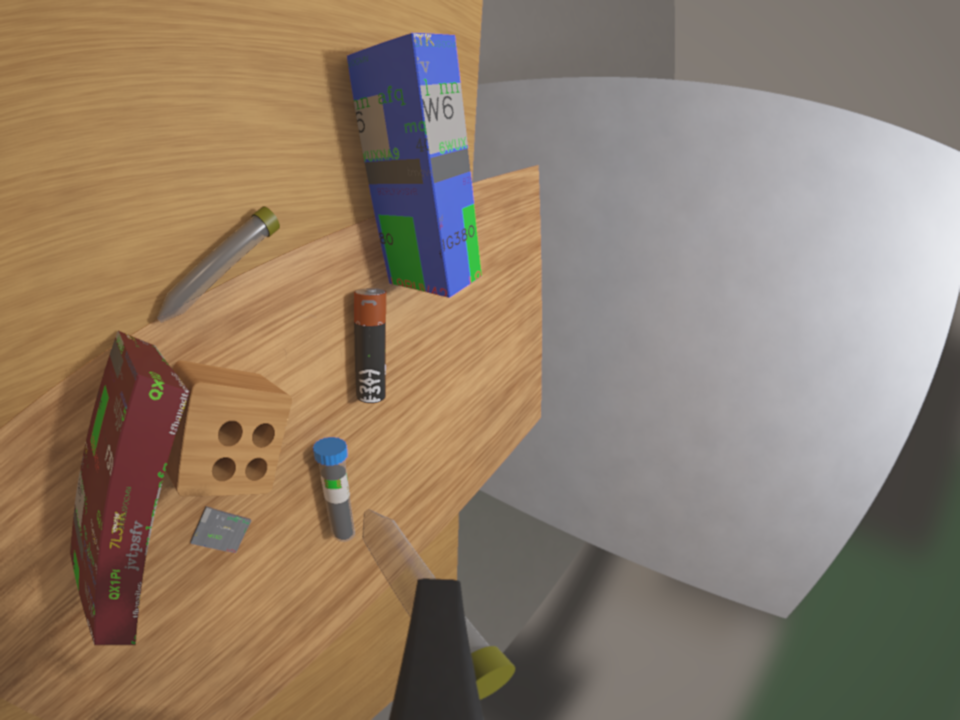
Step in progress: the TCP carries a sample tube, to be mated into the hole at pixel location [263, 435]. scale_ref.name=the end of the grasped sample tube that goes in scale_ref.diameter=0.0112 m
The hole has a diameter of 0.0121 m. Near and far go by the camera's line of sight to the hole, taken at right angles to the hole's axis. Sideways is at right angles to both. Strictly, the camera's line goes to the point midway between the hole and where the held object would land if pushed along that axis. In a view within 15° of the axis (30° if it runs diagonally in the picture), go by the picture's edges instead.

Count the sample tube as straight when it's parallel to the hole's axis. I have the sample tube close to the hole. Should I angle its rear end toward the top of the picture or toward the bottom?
Top
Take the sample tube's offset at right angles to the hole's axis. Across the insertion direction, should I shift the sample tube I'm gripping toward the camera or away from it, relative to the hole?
I should shift it away from the camera.
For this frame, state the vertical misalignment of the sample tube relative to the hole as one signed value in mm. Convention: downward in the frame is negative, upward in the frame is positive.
+3 mm
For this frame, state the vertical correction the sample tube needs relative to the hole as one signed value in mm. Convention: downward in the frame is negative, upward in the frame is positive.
-3 mm
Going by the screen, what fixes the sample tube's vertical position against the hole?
Bring it lower
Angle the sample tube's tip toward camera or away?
toward
